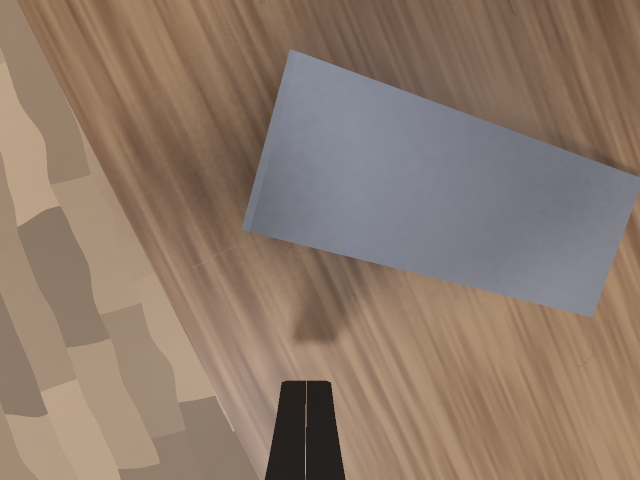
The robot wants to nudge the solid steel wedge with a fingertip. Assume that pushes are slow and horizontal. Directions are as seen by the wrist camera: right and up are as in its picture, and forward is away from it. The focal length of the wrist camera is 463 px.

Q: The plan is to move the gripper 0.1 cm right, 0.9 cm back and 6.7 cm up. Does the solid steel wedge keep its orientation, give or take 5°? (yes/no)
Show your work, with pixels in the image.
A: The push goes from (306, 386) to (310, 140).
In the image, it goes mostly up.
The center of mass is at (407, 186). Projected to the push's height, it's at (411, 187).
The push's line passes left of the center of mass.
Pushing up, left of the center of mass, turns it clockwise.
Answer: no

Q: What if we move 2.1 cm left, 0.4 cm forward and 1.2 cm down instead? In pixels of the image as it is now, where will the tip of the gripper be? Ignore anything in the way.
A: (235, 423)

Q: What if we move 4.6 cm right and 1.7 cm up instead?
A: (471, 324)
